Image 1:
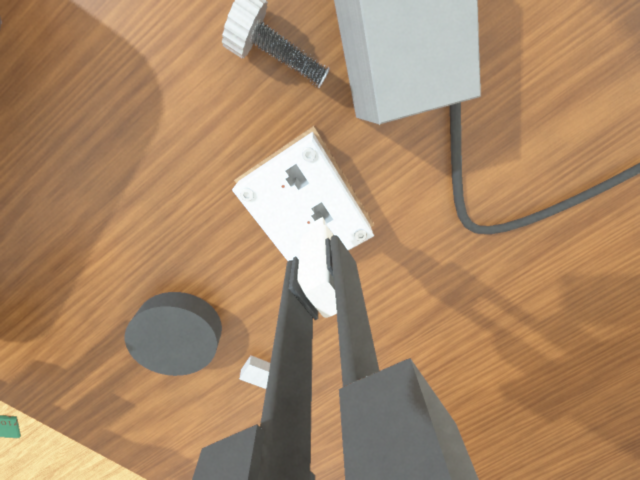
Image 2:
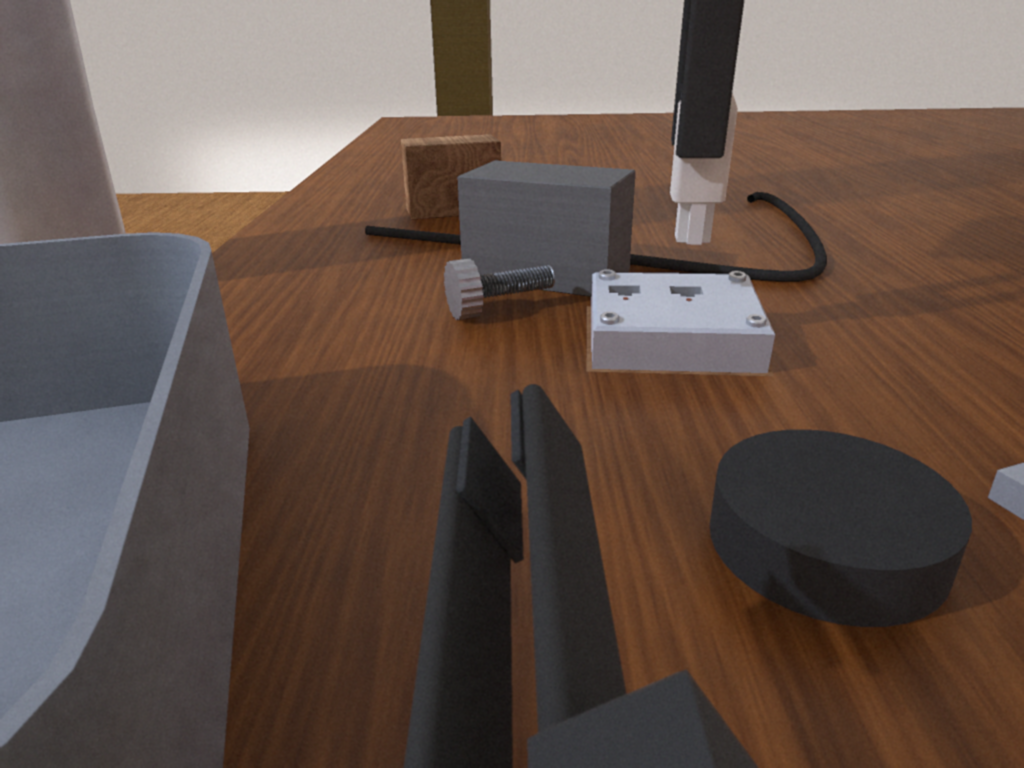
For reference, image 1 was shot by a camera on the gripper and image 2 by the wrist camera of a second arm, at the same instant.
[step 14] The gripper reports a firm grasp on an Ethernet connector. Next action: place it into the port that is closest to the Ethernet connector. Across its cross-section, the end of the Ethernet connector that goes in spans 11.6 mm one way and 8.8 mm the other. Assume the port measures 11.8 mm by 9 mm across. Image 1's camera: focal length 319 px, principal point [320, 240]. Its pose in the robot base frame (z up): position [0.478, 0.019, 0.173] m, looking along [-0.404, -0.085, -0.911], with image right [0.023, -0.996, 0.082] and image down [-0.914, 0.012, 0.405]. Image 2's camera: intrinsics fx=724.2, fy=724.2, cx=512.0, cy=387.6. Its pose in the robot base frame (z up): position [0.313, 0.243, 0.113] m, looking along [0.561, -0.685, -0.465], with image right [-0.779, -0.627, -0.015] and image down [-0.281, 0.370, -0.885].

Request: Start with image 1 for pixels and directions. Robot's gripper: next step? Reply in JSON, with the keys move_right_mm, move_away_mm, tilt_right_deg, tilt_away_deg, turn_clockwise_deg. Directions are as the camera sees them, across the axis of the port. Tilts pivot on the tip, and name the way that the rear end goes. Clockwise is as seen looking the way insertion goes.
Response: {"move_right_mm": 0.0, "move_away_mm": 0.0, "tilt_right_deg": 0, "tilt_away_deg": 0, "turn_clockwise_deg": 0}
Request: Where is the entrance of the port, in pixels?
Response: [322, 214]
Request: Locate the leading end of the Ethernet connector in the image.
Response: [323, 230]
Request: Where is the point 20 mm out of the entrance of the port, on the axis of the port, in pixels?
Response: [323, 230]
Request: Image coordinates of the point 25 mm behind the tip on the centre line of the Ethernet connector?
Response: [324, 258]
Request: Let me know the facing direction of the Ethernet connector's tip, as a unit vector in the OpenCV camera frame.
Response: [-0.01, -0.45, 0.89]
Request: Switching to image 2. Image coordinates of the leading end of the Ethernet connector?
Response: [692, 239]
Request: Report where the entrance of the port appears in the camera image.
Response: [686, 290]
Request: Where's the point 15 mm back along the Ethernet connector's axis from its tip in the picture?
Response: [697, 198]
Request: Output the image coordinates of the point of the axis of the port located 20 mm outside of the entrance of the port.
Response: [692, 239]
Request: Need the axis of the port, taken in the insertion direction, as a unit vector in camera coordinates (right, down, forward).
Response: [0.02, 0.84, 0.54]
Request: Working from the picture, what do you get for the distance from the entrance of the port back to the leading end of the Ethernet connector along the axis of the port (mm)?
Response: 20
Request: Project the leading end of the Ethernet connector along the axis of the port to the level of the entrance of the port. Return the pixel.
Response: [686, 290]
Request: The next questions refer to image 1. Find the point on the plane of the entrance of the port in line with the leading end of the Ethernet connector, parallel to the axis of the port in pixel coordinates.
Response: [322, 214]
